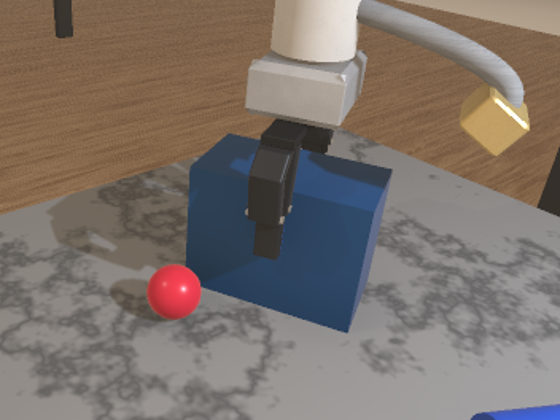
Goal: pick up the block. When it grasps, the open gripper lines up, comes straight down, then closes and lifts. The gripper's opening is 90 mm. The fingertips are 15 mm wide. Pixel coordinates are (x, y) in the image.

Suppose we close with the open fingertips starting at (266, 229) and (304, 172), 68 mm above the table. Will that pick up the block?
Yes
